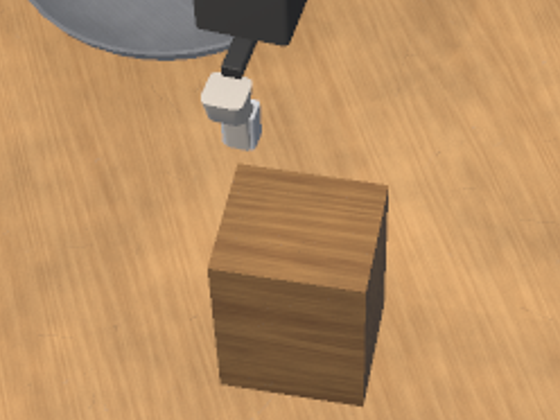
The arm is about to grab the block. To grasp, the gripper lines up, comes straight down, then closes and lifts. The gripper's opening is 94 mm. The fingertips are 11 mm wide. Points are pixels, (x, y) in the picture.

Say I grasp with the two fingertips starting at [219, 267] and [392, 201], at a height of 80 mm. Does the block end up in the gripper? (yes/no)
no
